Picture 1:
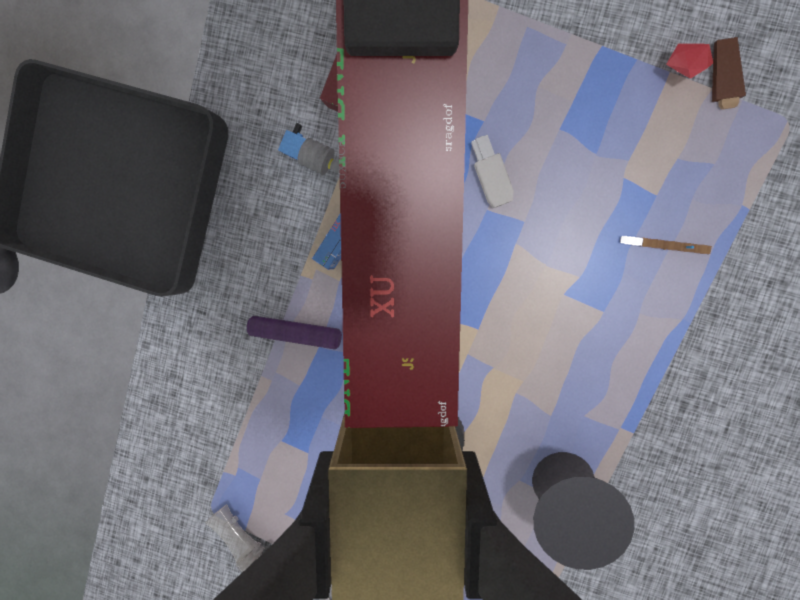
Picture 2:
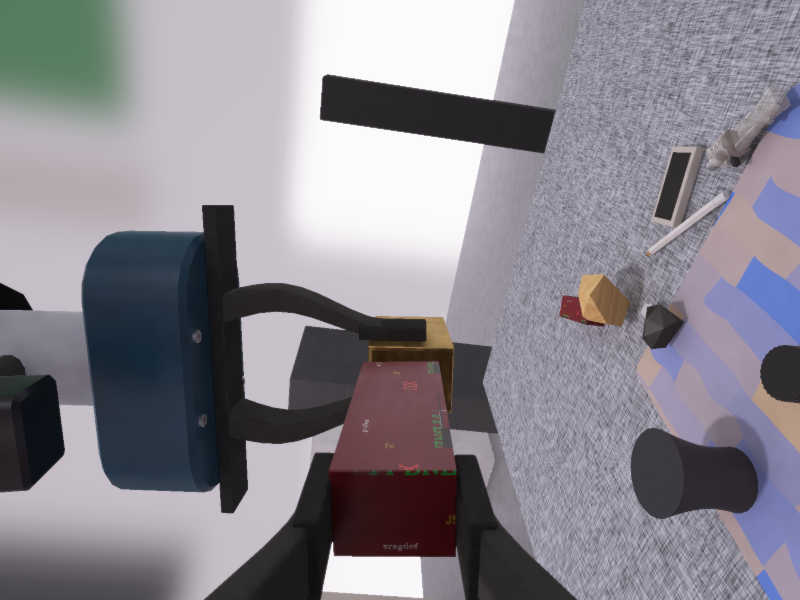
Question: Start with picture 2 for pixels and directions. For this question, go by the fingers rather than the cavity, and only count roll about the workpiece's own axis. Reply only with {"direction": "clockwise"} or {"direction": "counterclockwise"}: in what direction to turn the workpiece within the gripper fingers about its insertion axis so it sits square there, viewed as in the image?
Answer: {"direction": "clockwise"}
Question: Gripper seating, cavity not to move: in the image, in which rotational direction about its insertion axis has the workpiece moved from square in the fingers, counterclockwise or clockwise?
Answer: Counterclockwise
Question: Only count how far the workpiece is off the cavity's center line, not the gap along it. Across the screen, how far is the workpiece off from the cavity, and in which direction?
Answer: 3.4 mm to the left
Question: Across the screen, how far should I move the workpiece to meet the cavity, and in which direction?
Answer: 3.4 mm to the right
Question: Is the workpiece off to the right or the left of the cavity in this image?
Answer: The left
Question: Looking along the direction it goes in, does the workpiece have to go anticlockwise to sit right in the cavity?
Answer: No
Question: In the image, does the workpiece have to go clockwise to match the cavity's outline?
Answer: Yes.
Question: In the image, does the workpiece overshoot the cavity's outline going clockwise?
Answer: No.
